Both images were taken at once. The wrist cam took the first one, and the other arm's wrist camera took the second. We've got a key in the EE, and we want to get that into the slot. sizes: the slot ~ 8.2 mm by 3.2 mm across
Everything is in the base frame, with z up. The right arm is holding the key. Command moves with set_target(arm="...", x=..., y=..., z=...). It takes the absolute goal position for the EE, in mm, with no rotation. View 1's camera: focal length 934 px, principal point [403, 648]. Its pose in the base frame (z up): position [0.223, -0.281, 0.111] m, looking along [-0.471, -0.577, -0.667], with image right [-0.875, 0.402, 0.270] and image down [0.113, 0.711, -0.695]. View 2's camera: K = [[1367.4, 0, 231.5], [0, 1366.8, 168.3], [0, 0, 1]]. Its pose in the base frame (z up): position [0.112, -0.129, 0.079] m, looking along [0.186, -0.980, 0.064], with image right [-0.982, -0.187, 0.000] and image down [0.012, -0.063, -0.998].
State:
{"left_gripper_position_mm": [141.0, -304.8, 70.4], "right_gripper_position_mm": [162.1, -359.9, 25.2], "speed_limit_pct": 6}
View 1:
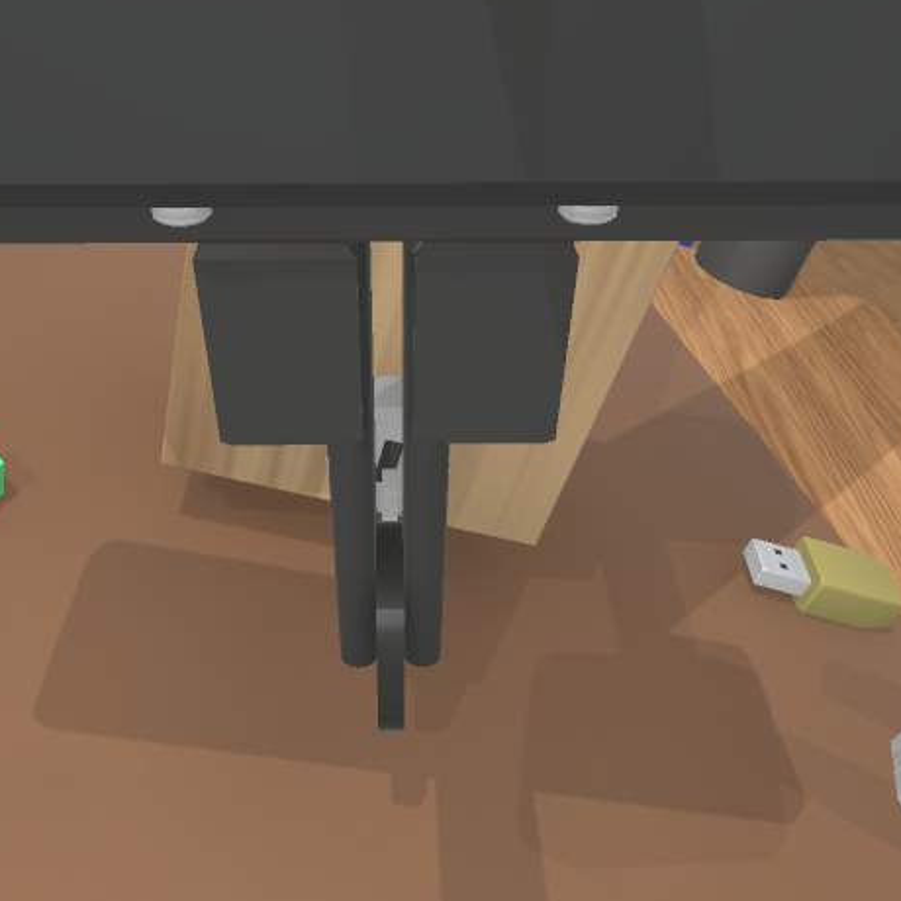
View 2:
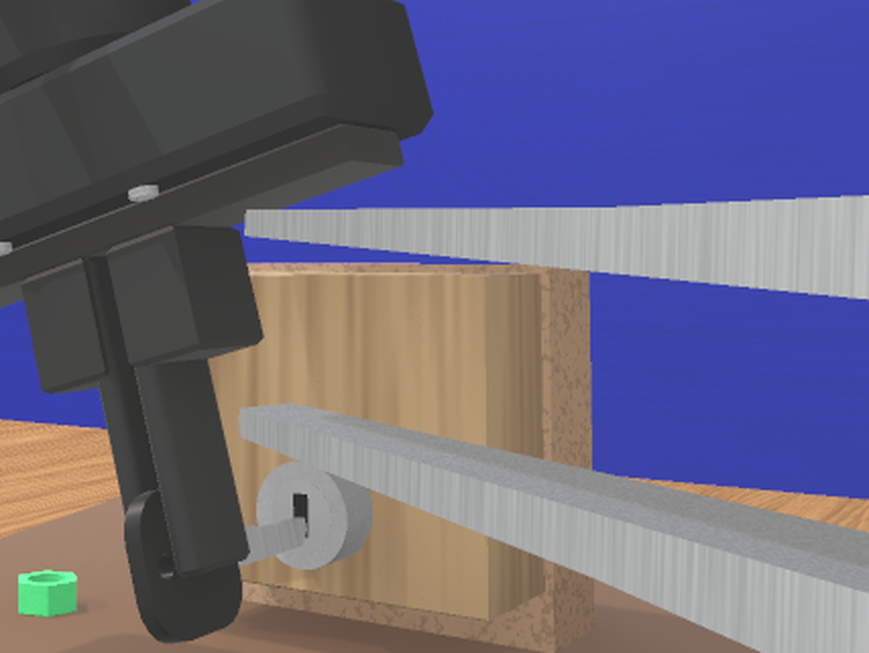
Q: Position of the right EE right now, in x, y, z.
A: [162.1, -359.9, 25.2]

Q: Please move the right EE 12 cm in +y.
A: set_target(arm="right", x=162.1, y=-239.9, z=25.2)

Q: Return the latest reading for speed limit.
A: 6%
